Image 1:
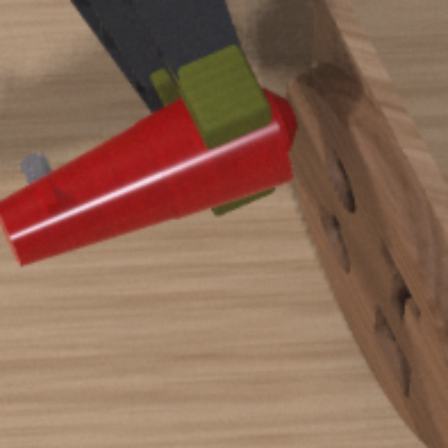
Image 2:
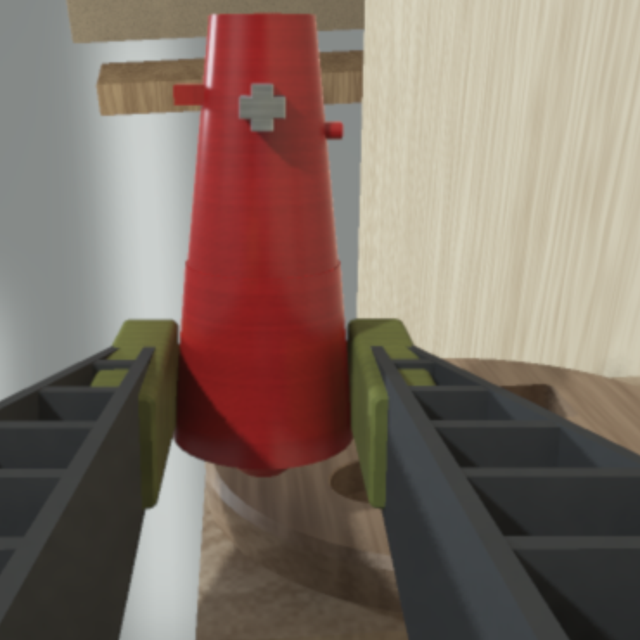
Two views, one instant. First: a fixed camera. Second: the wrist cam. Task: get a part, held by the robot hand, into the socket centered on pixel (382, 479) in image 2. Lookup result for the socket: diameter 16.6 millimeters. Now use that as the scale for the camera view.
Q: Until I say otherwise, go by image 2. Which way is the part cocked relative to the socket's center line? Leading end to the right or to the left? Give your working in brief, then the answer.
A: Leading end at [263, 468]
50 mm back along its center line: [262, 126]
If it were straight, that would be at [245, 126]
The difference has a component of 16.6 px to the right
At about 7.34 px/mm, that's 16.6 / 7.34 = 2.3 mm
Its tail end leans asin(2.3 / 50) = 3° that way, so its leading end points to the left
Final answer: Left

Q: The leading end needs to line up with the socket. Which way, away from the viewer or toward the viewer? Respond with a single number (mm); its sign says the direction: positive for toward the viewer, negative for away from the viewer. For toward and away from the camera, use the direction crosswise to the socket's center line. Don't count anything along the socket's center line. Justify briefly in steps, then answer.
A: Image 2: leading end at [263, 468], socket at [382, 479]
Image 1: leading end at [291, 112], socket at [338, 177]
Let g be the gap along the axis, d the offset away from image 2's camera, and s the offset to the right in image 2
s ≈ -18.1 mm
In image 2 it looks 1.6 mm out along the axis: 0.91 g + 0.42 d + 0.03 s = 1.6
In image 1 it looks -16.2 mm across the axis (down is positive): 0.94 d + 0.34 s = -16.2
Solving: g = 7.3 mm, d = -10.7 mm
Final answer: -10.7

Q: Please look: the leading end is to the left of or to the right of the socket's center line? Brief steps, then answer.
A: Leading end at [263, 468], socket at [382, 479]
Gap along the axis ≈ 7.2 mm
Pushed straight in, it lands at [265, 513]
Its miss has a component of 117.9 px to the left
Scale that way ≈ 6.51 px/mm
Offset = 117.9 / 6.51 = 18.1 mm
Final answer: Left

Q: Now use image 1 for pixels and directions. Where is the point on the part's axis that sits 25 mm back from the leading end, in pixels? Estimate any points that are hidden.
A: [181, 160]

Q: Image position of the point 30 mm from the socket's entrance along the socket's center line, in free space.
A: [210, 229]

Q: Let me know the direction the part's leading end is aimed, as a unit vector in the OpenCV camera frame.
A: [0.91, -0.41, 0.08]

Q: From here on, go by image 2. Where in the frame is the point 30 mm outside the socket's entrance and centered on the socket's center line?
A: [378, 296]

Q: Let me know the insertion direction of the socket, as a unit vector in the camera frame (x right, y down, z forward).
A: [0.05, 0.97, 0.23]

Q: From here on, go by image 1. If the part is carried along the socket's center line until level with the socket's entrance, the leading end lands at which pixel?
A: [322, 100]
